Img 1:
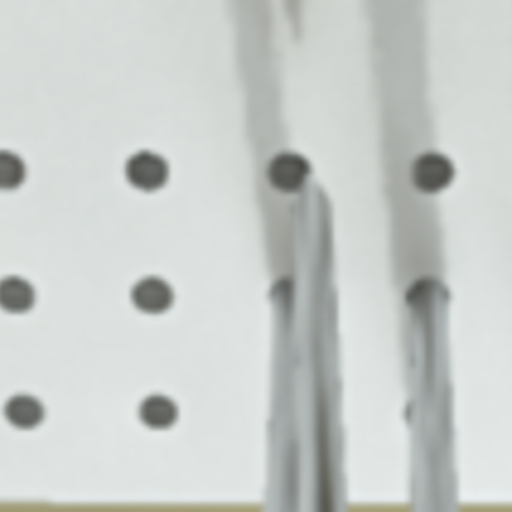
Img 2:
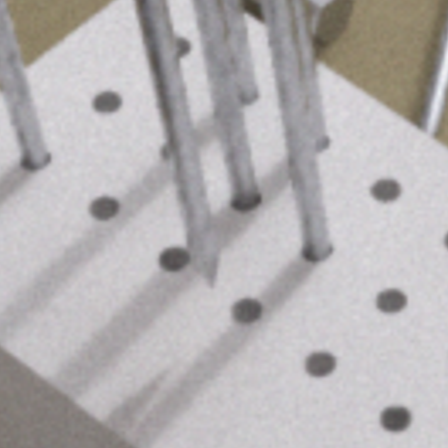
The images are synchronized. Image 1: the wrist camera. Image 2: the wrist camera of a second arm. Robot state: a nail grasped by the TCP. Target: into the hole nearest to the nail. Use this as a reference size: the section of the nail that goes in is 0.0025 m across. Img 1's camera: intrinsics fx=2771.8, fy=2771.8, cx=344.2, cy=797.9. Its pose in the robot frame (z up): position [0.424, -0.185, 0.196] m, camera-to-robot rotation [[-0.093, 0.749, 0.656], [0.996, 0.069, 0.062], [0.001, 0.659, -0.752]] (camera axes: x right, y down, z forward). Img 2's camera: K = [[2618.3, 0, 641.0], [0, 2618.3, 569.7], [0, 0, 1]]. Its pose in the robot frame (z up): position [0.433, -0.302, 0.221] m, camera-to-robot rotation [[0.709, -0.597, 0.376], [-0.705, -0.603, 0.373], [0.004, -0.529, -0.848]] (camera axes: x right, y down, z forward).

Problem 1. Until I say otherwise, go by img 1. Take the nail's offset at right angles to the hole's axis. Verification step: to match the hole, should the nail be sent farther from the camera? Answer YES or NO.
YES
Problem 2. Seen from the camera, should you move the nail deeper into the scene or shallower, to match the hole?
Deeper
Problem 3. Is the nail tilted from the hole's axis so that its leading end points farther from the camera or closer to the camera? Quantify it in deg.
closer, 1°
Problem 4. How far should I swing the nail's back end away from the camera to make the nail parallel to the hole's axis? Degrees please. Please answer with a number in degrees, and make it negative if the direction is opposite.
-1
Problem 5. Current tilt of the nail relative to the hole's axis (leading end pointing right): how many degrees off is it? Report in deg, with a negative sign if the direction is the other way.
-2
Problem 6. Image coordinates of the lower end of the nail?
(310, 175)
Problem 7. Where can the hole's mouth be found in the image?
(289, 172)
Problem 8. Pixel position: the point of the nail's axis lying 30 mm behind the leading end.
(322, 469)
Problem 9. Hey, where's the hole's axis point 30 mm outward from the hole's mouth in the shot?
(281, 445)
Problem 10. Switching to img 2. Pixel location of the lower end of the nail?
(211, 287)
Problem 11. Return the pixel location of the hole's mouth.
(246, 310)
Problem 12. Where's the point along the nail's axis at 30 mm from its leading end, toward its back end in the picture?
(156, 27)
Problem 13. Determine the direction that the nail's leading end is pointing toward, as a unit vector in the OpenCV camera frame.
[0.00, 0.56, 0.83]
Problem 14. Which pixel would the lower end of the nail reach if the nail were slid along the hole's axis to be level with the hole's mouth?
(218, 317)
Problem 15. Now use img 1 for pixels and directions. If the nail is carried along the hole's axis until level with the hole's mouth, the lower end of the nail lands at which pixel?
(311, 141)
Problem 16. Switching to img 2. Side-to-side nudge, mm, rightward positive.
2.5 mm
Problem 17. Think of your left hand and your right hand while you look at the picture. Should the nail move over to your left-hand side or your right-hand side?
It should move over to the right-hand side.
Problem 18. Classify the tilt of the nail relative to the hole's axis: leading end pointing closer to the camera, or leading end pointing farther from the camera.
closer
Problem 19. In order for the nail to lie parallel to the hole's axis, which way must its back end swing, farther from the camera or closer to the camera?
closer
